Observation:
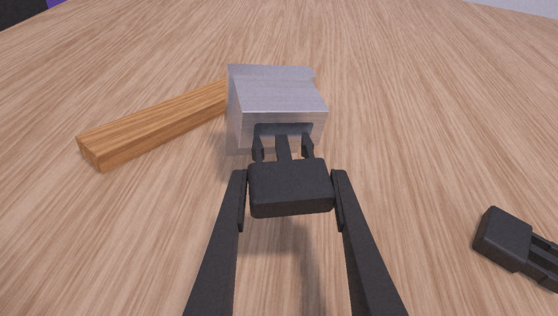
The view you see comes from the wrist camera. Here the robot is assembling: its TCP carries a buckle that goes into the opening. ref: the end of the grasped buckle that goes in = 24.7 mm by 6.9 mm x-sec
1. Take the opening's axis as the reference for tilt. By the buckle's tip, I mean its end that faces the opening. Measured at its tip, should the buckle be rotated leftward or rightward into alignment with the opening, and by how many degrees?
Leftward, 6°
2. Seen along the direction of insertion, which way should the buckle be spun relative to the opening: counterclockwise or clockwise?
It should be spun clockwise.
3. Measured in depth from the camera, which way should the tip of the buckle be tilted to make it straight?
Toward the camera
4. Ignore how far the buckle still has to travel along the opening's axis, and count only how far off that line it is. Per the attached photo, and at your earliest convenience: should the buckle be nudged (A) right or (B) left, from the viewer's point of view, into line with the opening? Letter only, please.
A
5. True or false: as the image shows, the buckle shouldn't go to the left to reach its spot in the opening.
True
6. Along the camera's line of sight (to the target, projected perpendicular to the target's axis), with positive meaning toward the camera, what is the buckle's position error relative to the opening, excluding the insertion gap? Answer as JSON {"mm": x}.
{"mm": -1}
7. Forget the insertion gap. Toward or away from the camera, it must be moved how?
Toward the camera
